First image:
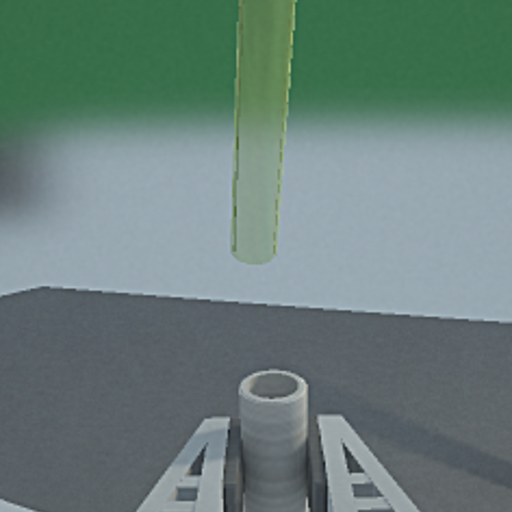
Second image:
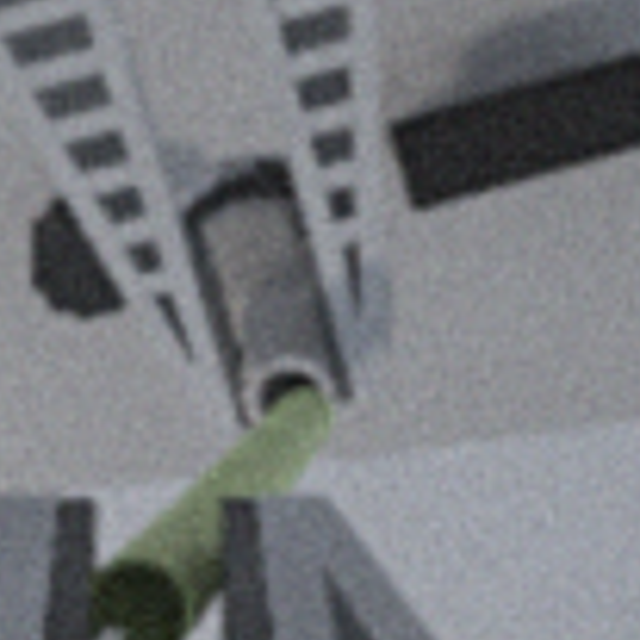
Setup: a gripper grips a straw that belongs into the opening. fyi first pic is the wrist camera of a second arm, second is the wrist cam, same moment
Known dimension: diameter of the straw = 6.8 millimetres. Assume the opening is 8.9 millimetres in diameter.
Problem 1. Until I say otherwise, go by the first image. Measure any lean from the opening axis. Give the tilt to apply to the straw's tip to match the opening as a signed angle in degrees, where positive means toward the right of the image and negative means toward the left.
+4°

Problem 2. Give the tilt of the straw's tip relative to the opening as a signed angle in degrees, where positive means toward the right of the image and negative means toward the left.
-4°

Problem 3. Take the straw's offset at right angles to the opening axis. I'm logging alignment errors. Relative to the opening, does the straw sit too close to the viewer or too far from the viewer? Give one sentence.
It sits too close to the viewer.

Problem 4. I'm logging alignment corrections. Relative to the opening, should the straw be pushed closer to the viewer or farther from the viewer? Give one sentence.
It should be pushed farther from the viewer.

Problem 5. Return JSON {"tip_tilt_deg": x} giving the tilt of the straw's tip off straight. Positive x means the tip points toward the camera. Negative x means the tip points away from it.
{"tip_tilt_deg": -18}

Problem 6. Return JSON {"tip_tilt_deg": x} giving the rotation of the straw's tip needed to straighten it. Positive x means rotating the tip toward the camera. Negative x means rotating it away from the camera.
{"tip_tilt_deg": 18}

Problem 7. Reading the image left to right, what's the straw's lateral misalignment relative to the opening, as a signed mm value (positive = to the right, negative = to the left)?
-3 mm
